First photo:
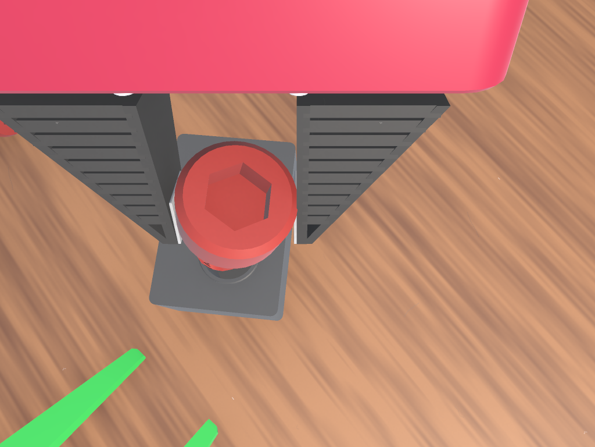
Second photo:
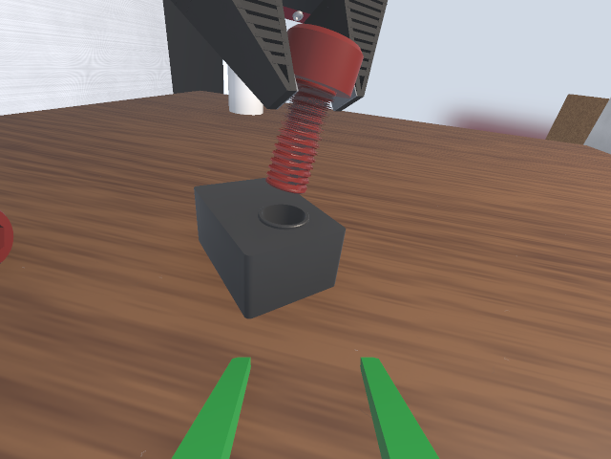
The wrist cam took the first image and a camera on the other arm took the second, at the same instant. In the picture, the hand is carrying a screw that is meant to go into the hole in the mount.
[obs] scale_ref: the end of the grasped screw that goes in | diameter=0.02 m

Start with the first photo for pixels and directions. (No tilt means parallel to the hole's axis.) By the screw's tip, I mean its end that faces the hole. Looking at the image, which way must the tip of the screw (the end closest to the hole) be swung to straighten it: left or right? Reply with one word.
right
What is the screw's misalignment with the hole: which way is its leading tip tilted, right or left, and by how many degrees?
Left, 15 degrees
